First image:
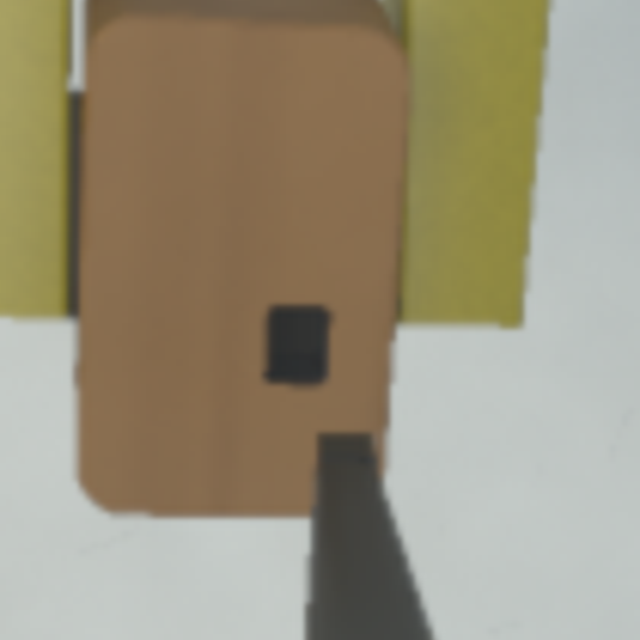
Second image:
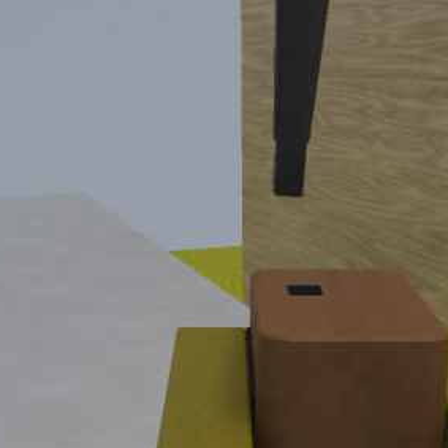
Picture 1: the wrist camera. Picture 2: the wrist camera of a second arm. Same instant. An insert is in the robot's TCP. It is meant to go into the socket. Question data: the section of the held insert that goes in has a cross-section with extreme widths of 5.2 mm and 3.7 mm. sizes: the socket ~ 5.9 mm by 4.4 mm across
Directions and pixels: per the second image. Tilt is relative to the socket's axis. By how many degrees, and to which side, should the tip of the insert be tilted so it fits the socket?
3° to the right
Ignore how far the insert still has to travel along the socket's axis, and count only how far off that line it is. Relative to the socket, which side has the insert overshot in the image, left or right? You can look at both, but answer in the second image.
Left
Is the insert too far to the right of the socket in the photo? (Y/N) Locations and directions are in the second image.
N
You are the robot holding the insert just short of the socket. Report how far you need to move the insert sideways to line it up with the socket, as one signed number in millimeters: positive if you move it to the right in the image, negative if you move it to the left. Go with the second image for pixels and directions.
+3 mm
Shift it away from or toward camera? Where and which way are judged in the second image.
Toward
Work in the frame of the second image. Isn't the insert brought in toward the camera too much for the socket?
No
